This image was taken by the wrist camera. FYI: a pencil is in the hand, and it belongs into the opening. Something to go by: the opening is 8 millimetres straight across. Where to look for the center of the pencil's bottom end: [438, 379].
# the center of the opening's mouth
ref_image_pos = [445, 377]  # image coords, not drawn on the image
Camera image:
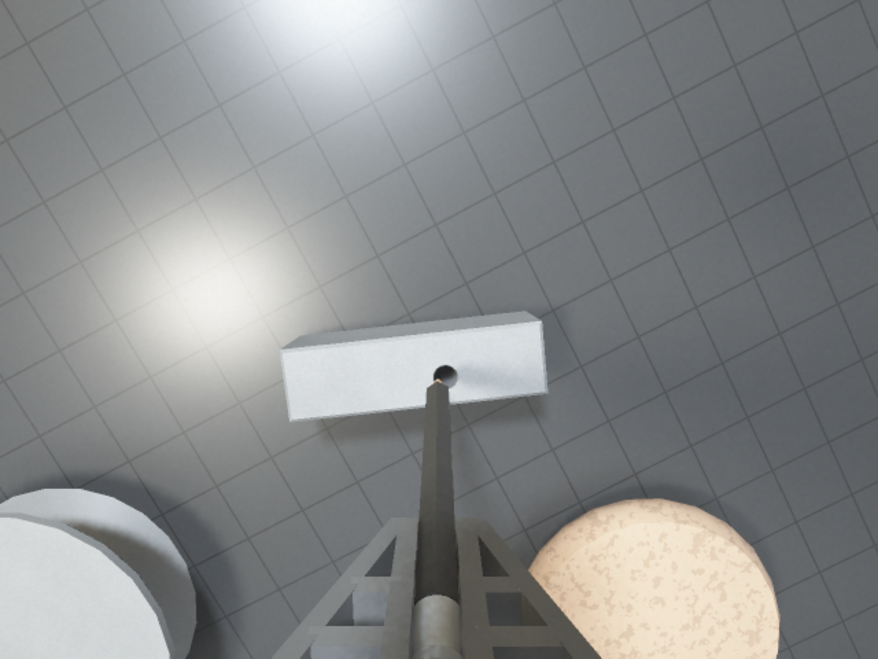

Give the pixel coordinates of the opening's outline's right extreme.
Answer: [457, 377]
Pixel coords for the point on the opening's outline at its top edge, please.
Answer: [445, 365]
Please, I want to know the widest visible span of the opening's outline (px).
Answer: 24
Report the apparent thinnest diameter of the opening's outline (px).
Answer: 24
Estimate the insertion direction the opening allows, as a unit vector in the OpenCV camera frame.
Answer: [-0.02, -0.13, 0.99]
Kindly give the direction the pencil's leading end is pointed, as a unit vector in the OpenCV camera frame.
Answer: [0.00, -0.25, 0.97]
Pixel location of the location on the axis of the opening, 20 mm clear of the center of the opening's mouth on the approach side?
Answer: [447, 391]
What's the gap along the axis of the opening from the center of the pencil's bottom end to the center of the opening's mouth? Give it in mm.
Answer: Unclear from nearly end-on: probably 0 to 21 mm. A look from the side would settle it.
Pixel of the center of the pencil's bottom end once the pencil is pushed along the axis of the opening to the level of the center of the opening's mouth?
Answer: [437, 373]
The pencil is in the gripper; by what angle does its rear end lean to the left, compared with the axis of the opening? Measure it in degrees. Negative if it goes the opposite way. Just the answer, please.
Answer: +1
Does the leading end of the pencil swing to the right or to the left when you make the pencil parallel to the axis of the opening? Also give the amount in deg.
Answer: 1° left
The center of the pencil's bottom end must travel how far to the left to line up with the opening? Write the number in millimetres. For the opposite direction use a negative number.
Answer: -2.7
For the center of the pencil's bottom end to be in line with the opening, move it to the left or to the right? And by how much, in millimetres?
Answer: 2.7 mm right
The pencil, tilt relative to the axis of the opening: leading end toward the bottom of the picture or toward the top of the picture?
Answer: Up
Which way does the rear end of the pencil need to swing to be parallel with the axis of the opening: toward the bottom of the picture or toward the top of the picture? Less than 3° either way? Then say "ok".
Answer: Up
